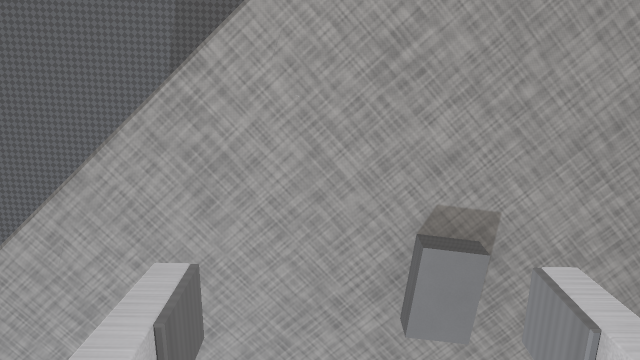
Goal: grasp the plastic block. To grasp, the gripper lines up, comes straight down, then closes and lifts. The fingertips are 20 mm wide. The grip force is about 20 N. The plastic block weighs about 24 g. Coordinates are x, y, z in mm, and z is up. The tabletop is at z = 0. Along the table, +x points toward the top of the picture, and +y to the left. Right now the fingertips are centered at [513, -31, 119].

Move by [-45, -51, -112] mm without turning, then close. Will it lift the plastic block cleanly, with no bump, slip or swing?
Yes.

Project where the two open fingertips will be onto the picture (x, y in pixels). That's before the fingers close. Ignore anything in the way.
[366, 264] and [523, 265]

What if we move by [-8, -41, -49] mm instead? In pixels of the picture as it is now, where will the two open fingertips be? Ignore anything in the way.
[356, 247] and [582, 249]

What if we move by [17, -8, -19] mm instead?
[243, 207] and [534, 210]

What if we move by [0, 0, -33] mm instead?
[229, 245] and [482, 248]

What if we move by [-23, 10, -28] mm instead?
[198, 318] and [448, 321]

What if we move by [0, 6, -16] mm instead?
[193, 270] and [478, 273]

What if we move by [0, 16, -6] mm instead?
[144, 287] and [450, 291]
